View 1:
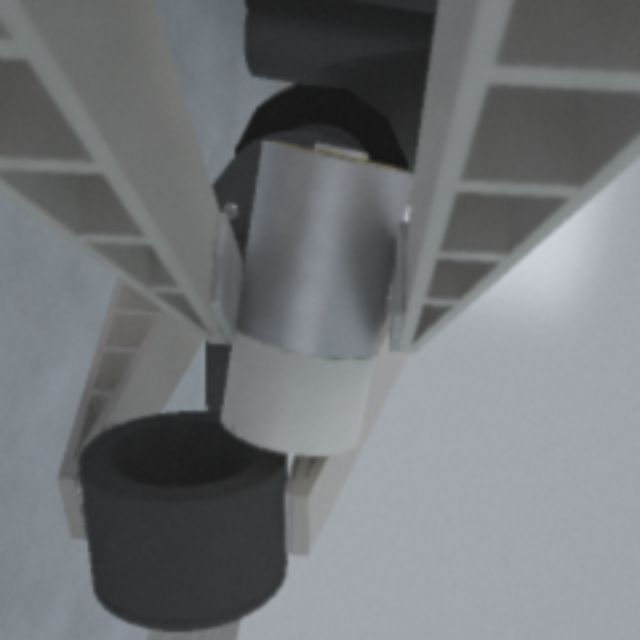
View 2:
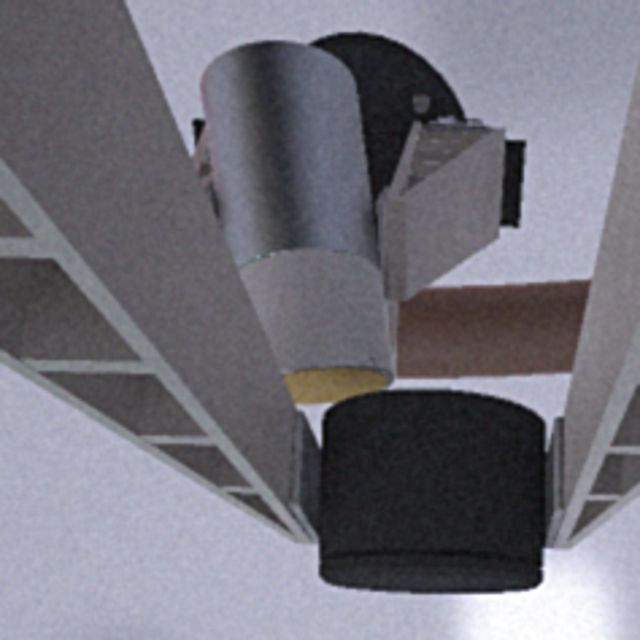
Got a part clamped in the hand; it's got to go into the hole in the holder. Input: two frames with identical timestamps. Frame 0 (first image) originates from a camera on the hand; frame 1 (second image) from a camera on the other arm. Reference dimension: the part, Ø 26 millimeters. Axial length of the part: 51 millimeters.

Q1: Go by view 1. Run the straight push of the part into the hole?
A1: No. Swing the part's rear end 10° left and 4° to the near side, pivoting on its leading end. Shift the part 19.7 mm left and 3.9 mm to the far side. Then guide it straight in.
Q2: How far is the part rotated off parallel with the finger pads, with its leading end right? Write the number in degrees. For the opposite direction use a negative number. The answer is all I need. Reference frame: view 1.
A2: -9
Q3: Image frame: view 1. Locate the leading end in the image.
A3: x=290, y=429
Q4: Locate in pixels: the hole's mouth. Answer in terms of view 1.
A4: x=185, y=451
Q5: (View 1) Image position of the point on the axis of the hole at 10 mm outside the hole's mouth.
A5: x=183, y=403
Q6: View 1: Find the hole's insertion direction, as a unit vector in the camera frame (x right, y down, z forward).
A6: [-0.05, 0.91, 0.42]
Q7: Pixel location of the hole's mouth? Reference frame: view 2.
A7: x=435, y=425
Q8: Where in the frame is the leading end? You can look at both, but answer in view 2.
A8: x=321, y=387
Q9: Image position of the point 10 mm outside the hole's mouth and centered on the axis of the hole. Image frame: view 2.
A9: x=436, y=369
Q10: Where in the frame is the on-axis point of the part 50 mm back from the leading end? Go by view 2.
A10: x=279, y=90
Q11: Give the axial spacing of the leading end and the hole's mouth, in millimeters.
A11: 6.1 mm
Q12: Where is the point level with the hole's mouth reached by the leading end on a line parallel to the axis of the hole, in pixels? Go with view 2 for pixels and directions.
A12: x=321, y=422
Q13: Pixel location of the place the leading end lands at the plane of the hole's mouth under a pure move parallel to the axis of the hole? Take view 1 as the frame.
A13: x=289, y=457
